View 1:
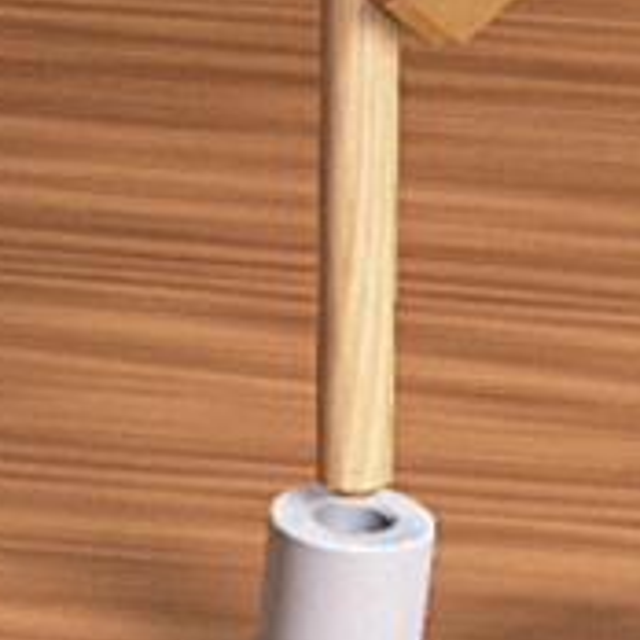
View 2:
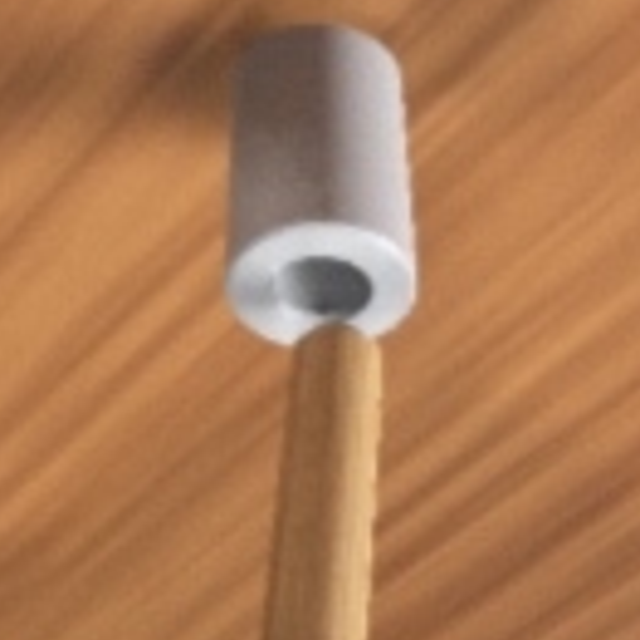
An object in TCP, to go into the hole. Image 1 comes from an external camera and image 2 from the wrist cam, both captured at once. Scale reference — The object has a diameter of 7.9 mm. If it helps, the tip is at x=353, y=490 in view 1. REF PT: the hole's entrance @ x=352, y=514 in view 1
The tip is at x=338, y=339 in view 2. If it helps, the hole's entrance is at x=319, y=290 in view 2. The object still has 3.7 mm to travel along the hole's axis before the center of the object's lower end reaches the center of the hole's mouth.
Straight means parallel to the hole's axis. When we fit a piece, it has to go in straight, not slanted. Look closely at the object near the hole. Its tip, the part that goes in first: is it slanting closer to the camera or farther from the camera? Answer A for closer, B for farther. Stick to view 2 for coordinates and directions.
A

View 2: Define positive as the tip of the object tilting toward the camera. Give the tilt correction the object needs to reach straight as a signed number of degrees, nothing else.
-2

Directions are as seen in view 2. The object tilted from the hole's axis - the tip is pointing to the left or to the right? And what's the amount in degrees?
6 deg right

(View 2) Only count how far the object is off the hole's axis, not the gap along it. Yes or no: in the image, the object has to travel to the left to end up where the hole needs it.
Yes

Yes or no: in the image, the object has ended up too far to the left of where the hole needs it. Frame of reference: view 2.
No

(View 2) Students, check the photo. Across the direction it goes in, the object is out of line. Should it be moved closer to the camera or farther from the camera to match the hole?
Closer

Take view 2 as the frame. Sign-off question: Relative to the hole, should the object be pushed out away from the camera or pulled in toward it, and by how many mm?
In toward the camera, 1.6 mm

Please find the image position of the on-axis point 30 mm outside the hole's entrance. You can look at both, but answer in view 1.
x=383, y=248

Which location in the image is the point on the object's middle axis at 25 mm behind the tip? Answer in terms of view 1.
x=356, y=261

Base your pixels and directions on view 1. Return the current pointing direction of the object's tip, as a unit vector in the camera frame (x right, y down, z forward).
[0.04, 0.93, 0.36]

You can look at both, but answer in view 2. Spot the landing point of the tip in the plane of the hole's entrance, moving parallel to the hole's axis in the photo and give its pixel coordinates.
x=337, y=301

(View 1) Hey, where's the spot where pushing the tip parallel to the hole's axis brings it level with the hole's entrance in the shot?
x=349, y=522
